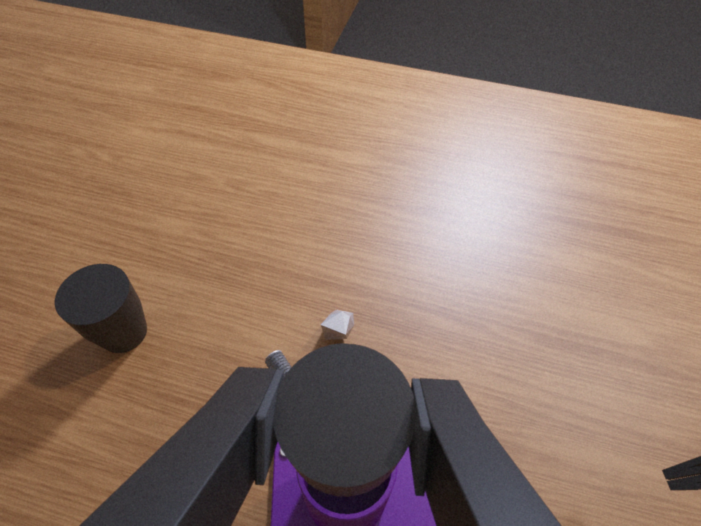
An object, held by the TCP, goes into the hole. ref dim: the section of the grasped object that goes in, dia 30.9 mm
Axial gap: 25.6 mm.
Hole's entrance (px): x=346, y=463
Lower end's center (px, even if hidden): x=345, y=450
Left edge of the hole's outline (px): x=301, y=463
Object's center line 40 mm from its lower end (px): x=344, y=409
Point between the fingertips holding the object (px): x=346, y=402
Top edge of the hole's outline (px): x=346, y=418
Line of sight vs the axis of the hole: 13 deg
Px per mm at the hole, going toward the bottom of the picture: 3.1
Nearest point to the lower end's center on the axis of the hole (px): x=347, y=443
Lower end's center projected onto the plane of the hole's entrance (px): x=345, y=469
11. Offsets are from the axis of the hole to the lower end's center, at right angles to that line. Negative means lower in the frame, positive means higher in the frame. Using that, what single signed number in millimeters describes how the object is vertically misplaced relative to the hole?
-1.9 mm
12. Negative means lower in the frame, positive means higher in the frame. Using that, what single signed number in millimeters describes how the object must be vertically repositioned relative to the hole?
+1.9 mm
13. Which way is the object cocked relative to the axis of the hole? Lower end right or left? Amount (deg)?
Right, 1 deg
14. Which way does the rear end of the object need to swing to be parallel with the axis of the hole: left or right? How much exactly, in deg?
Right, 1 deg
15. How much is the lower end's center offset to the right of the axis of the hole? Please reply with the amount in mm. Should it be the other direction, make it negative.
-0.3
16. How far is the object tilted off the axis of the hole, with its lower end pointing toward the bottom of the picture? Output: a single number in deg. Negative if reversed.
-2
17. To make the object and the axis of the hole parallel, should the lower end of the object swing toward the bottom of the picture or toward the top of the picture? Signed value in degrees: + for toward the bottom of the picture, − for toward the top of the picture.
2
